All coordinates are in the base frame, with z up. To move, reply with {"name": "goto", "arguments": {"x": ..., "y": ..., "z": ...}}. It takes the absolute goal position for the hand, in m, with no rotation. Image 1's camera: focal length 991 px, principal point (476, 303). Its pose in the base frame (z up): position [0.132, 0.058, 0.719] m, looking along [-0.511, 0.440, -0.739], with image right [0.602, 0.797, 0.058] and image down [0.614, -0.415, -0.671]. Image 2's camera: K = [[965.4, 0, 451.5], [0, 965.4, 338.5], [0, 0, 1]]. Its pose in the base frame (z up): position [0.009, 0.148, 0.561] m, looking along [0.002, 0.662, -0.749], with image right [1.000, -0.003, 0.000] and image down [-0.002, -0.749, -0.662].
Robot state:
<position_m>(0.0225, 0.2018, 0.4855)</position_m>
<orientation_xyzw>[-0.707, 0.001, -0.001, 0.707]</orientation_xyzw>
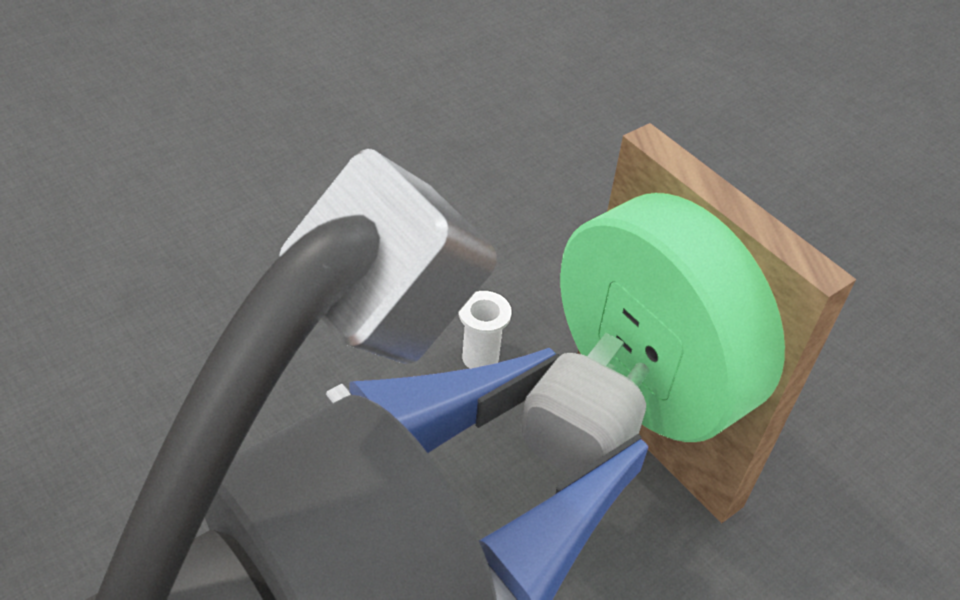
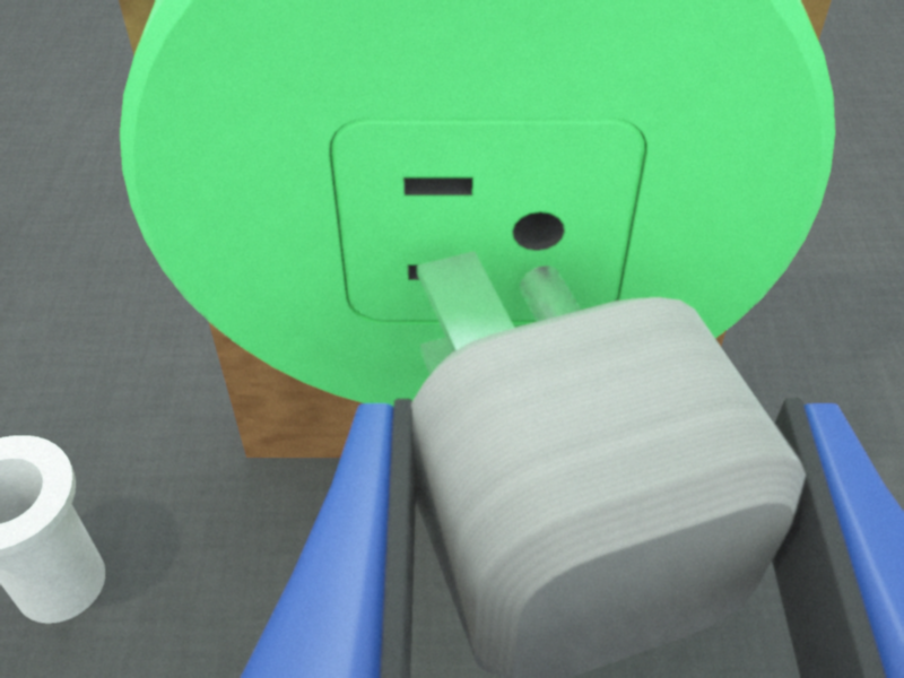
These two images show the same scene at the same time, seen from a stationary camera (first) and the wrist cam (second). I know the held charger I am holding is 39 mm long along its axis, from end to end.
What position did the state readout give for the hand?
(0.0225, 0.2018, 0.4855)
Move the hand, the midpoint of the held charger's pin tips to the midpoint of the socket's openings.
{"name": "goto", "arguments": {"x": 0.0221, "y": 0.2062, "z": 0.4904}}
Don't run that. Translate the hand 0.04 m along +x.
{"name": "goto", "arguments": {"x": 0.0625, "y": 0.2018, "z": 0.4855}}
